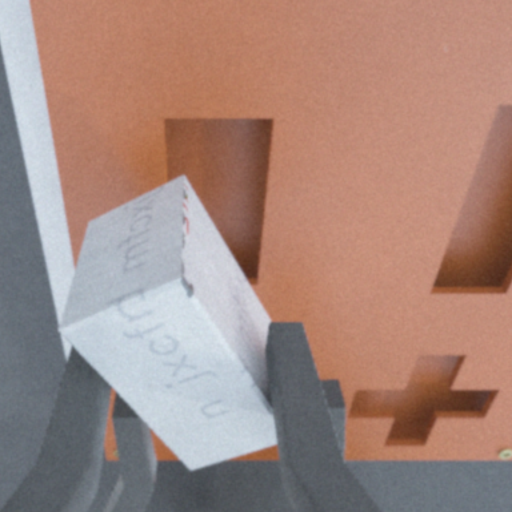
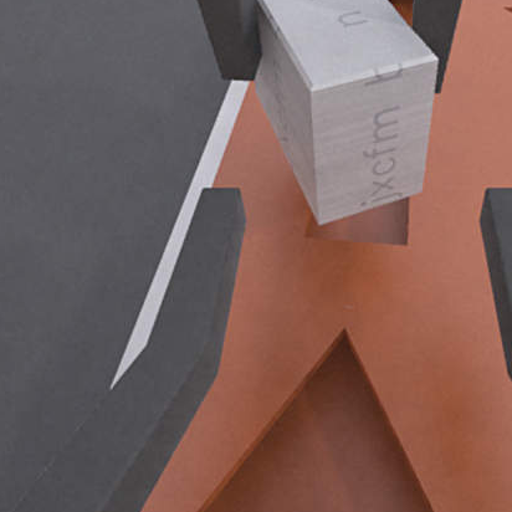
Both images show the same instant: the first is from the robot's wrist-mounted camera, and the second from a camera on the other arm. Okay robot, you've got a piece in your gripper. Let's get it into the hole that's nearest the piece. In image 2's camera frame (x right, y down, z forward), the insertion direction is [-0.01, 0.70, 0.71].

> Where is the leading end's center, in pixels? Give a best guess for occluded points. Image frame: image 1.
(187,274)

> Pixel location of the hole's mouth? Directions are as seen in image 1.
(216,210)

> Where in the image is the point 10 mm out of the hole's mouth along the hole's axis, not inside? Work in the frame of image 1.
(217,233)

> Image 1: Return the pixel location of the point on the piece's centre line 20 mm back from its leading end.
(186,334)

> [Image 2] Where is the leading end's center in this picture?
(332,140)

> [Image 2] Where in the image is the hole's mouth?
(364,169)

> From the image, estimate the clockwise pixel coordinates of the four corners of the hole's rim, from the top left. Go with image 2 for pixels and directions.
(329,107), (413,113), (407,245), (303,237)

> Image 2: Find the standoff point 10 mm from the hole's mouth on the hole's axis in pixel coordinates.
(364,140)

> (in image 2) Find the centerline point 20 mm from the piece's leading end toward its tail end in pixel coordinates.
(329,68)

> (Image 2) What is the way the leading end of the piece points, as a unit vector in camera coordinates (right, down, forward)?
[-0.01, 0.70, 0.71]

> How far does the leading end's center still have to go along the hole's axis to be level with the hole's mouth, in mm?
16 mm

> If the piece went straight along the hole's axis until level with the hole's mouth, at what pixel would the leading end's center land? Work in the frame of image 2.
(333,188)

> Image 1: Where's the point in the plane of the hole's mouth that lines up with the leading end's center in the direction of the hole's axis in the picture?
(187,235)

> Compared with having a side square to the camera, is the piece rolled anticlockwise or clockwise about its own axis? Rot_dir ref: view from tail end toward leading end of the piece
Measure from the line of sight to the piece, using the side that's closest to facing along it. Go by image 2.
Anticlockwise

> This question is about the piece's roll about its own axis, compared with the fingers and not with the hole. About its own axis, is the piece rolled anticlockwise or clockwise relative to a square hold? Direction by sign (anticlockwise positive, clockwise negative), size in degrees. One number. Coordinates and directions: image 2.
28.3

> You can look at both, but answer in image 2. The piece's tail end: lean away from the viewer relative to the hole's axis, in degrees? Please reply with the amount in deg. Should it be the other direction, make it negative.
0.0

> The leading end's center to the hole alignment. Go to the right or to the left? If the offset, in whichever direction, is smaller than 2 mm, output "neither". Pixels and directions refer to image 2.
Right

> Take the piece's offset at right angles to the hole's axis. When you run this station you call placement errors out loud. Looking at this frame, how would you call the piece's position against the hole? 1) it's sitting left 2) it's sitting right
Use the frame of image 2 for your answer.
1

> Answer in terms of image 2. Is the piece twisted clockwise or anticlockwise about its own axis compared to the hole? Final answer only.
Anticlockwise

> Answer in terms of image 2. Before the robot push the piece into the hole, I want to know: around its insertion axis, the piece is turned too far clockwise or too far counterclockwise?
Too far counterclockwise

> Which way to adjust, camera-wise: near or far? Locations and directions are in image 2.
Far.

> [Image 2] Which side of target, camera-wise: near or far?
Near.

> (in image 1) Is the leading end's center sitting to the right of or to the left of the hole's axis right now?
Left

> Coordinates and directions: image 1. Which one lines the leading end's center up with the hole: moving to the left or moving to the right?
Right
